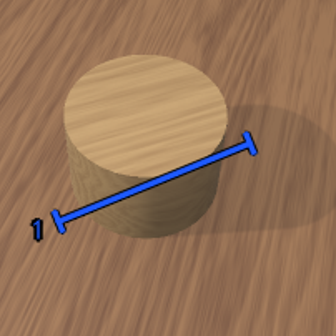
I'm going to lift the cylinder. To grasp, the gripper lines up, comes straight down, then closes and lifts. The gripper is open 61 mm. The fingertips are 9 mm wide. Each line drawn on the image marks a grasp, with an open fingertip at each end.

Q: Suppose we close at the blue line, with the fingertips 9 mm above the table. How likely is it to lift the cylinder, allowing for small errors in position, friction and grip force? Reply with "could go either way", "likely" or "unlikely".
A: likely
